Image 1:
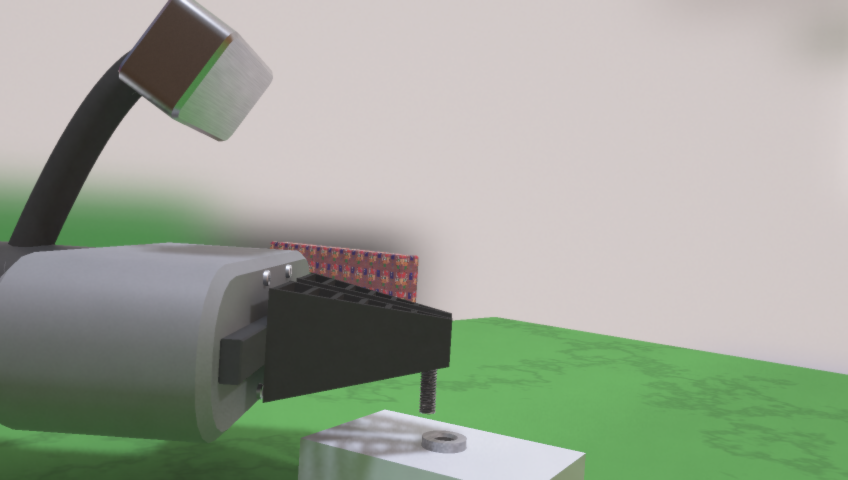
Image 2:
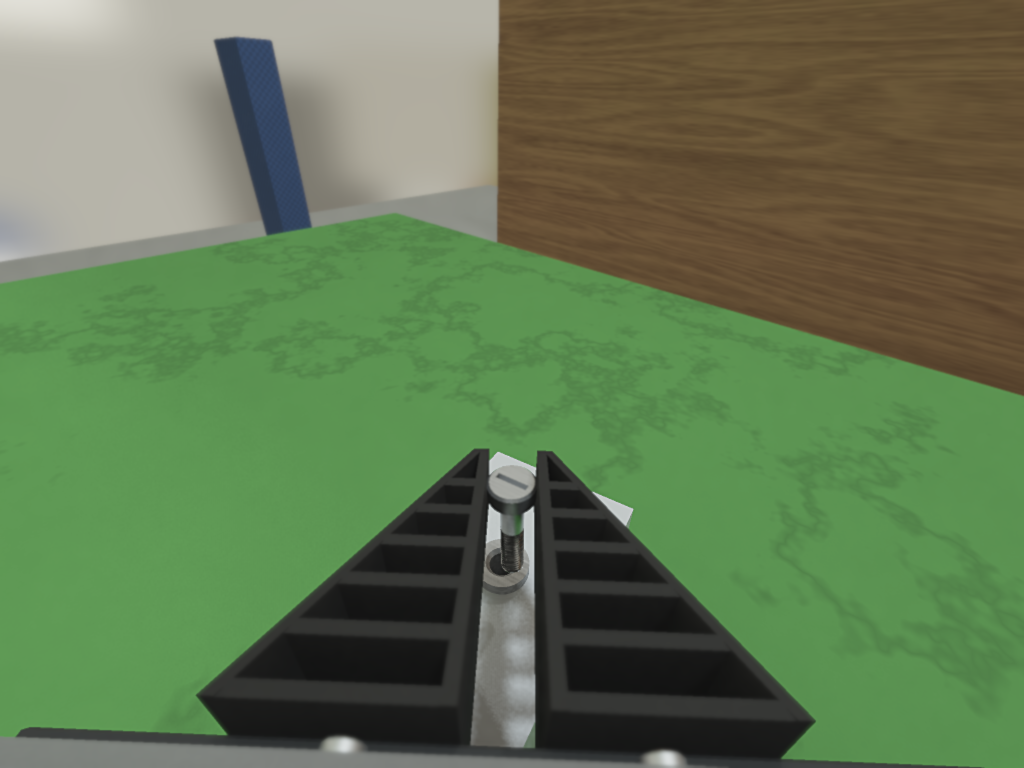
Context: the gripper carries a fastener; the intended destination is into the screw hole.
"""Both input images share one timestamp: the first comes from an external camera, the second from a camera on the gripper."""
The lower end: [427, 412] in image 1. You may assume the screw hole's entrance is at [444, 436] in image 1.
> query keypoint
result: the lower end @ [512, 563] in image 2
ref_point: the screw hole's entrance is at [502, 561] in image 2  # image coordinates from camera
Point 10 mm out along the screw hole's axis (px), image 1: [446, 408]
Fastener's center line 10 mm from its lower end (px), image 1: [428, 383]
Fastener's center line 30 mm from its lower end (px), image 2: [511, 483]
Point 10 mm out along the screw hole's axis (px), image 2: [502, 539]
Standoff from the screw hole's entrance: 8.8 mm
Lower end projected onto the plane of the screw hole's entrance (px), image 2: [511, 583]
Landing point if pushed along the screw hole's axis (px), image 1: [425, 437]
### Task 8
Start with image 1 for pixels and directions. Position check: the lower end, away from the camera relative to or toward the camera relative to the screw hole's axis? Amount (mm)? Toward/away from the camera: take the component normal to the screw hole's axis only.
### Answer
Toward, 2.9 mm
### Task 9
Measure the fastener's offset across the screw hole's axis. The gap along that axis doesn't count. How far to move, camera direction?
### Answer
2.9 mm away from the camera.
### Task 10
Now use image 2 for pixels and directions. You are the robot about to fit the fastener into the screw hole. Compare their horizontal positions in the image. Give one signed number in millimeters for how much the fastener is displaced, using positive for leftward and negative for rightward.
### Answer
-2.8 mm
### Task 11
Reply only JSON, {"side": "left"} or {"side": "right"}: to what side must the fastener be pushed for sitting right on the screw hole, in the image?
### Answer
{"side": "left"}
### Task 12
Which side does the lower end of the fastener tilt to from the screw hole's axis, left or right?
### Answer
Right
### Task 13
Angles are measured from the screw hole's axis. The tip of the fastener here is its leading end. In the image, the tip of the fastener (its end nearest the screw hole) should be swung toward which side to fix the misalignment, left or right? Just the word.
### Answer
left
